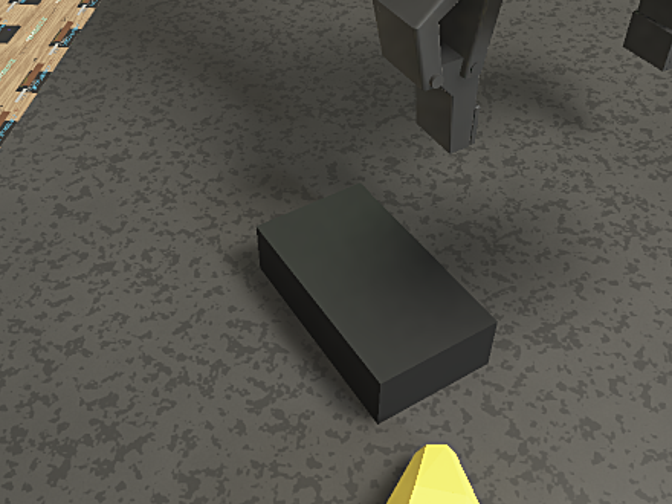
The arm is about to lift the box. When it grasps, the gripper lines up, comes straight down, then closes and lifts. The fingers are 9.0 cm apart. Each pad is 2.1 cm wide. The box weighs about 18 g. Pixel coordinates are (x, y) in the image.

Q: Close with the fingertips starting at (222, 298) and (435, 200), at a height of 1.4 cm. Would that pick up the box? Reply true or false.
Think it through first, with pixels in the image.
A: Way in: clear.
The fingers overlap it by 0.8 cm from their tips.
Width at the pads: 4.3 cm
Once gripped, the pads press on it head-on.
Weight: about 18 g
Center of mass: (368, 292), 2.2 cm horizontally from the middle of where it's gripped
The pads can hold that.
Answer: true
